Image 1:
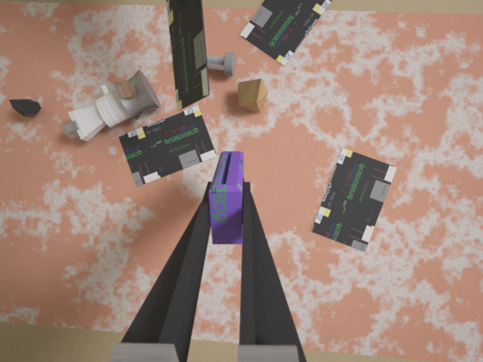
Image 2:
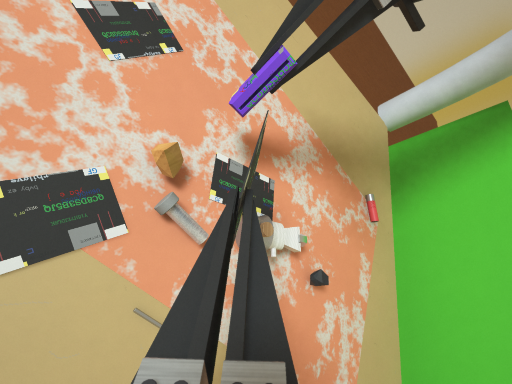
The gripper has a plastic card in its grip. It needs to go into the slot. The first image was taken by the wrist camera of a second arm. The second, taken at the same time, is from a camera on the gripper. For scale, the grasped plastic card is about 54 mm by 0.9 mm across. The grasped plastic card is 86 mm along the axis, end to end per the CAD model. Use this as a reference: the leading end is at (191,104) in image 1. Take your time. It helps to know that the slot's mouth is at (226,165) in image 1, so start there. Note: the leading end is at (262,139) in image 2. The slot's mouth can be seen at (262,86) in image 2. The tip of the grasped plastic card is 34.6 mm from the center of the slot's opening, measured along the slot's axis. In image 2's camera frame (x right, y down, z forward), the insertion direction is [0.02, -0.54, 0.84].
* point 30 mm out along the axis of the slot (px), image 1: (225,117)
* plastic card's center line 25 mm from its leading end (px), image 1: (187,65)
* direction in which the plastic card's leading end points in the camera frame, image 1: [0.07, 0.99, 0.12]
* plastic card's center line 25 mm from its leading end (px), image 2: (255,159)
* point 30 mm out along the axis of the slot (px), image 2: (262,94)
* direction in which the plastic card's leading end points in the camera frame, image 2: [0.19, -0.73, 0.65]
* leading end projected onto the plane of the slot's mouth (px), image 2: (262,125)
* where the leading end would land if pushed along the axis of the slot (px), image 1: (195,153)
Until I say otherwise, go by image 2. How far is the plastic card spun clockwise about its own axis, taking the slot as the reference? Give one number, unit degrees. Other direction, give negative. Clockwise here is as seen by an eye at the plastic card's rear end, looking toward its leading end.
-35.4
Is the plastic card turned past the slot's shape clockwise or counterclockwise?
counterclockwise
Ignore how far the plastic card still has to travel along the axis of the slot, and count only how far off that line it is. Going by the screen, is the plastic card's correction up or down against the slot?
The correction is up on the screen.
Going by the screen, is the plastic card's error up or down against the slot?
The error is down on the screen.
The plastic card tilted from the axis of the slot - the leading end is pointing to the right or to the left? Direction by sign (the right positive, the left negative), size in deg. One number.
10.0
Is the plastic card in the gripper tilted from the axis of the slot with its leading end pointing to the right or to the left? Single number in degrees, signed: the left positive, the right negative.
-10.0
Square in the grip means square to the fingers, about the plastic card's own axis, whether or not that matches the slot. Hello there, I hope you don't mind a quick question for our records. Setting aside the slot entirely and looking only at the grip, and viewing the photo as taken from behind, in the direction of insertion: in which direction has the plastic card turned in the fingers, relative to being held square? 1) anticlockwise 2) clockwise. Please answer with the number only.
2
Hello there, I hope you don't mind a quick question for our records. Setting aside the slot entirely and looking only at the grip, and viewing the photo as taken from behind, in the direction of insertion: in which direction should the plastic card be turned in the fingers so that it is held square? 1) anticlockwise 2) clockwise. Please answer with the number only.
1
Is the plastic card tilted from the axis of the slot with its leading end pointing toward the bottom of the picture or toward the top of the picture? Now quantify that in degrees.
15.7° up
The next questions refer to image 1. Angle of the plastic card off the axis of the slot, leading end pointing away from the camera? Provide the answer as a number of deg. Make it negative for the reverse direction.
-18.7
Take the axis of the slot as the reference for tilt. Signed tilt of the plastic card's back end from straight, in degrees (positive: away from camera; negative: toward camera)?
+18.7°
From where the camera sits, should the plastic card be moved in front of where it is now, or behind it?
in front
